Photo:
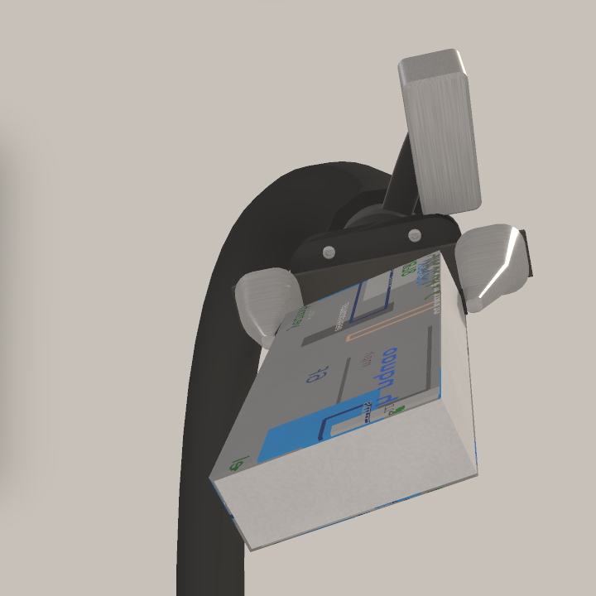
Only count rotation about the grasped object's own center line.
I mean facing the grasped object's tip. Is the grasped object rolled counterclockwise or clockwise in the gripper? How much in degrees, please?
counterclockwise, 12.9°
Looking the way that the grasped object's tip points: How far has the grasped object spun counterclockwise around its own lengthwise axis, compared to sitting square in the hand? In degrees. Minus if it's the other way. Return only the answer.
-12.9
